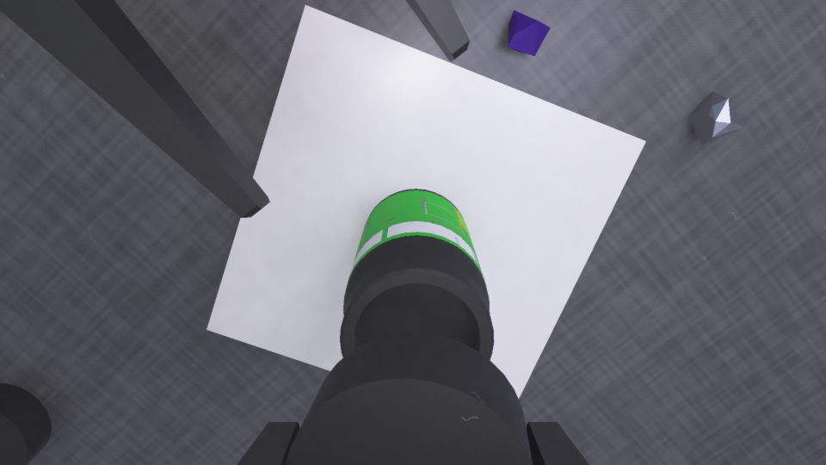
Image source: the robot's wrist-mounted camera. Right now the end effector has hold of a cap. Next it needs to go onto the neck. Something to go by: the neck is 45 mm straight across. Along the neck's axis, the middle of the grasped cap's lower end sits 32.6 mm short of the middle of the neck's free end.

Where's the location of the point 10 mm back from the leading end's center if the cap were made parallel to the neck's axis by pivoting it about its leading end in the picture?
(418, 459)
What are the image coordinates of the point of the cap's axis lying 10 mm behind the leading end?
(413, 457)
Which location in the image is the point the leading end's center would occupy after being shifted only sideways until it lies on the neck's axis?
(417, 407)
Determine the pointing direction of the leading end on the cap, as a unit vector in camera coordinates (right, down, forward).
[0.09, -0.23, 0.97]
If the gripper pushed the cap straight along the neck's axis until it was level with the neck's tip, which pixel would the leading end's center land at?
(416, 362)
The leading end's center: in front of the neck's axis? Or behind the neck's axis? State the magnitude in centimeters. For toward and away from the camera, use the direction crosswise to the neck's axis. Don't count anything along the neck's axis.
0.65 cm behind
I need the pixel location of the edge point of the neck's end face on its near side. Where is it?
(416, 272)
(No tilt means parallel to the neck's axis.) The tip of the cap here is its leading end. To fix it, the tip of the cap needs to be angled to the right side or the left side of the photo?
It needs to be angled to the left side.
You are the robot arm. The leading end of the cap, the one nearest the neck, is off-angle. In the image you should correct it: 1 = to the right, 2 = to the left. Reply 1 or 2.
2
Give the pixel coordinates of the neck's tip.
(417, 342)
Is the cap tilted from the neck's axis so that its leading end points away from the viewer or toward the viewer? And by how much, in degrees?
3.2° away
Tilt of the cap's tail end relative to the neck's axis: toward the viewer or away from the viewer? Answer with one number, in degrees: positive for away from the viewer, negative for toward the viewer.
-3.2
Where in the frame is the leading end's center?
(417, 431)
